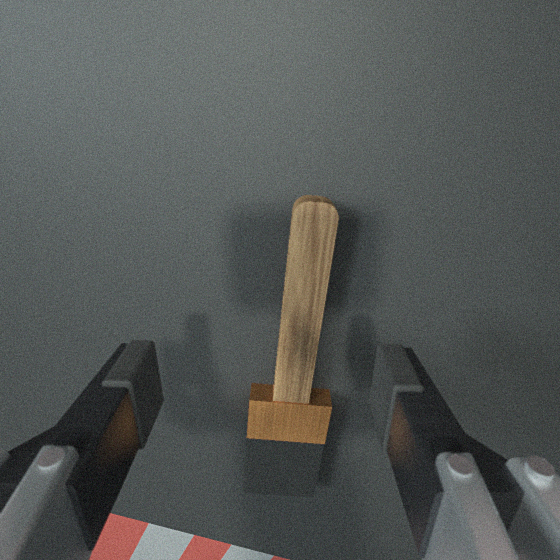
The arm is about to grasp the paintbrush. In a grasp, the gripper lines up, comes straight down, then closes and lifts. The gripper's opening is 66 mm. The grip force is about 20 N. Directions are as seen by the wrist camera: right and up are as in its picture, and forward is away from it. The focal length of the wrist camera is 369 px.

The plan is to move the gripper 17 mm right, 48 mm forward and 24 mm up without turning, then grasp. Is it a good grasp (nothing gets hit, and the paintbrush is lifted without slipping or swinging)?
Yes
